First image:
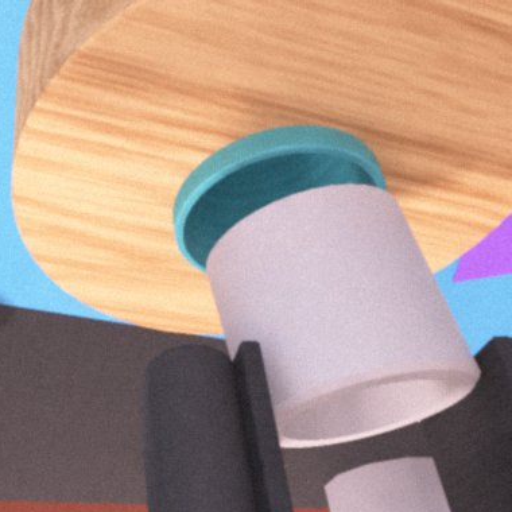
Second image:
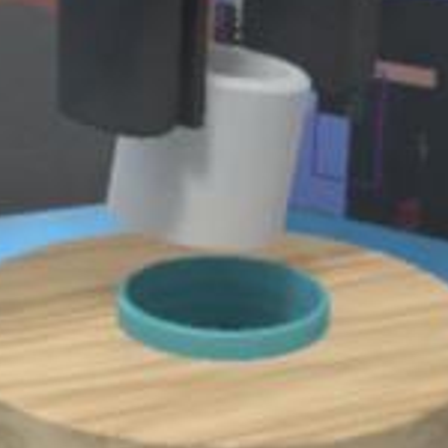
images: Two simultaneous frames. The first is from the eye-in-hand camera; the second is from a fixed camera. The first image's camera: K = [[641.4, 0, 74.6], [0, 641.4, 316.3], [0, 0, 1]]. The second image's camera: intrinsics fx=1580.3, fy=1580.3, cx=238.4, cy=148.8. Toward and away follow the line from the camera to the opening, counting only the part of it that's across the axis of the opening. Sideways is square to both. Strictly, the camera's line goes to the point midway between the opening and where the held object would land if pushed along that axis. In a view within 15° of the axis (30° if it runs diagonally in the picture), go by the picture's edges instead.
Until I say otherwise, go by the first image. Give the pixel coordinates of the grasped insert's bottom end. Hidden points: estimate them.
[300, 247]
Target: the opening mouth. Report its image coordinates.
[278, 224]
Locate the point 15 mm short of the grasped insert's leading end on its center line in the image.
[336, 343]
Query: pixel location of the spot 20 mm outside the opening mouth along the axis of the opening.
[304, 333]
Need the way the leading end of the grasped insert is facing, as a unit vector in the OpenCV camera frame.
[-0.14, -0.87, 0.47]
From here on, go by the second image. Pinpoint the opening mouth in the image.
[223, 291]
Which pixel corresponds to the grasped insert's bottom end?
[193, 218]
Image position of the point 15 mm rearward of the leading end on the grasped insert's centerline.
[211, 124]
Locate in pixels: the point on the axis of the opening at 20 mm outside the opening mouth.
[228, 164]
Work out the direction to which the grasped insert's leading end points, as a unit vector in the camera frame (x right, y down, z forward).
[-0.18, 0.95, 0.25]
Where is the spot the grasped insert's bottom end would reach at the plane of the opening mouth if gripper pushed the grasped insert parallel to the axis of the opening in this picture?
[192, 279]
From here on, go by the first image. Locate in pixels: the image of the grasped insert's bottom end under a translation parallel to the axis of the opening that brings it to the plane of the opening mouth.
[286, 195]
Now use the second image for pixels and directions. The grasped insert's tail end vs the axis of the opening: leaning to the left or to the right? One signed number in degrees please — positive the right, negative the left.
8
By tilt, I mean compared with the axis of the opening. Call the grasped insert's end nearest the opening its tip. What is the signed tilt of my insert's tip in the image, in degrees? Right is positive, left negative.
-8°
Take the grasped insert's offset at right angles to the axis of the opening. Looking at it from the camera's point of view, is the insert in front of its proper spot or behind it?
behind
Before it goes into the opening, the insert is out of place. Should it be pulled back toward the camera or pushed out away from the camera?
Pulled back
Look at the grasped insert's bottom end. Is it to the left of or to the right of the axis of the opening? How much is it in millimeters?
4.8 mm left
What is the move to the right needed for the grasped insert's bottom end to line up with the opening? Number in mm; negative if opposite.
4.8
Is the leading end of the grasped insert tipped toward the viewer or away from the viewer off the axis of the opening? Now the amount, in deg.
2° toward
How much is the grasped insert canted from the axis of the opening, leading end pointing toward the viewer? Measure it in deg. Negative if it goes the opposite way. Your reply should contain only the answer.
2
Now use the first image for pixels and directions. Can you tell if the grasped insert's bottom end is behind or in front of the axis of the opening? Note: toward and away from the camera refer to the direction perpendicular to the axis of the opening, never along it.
in front
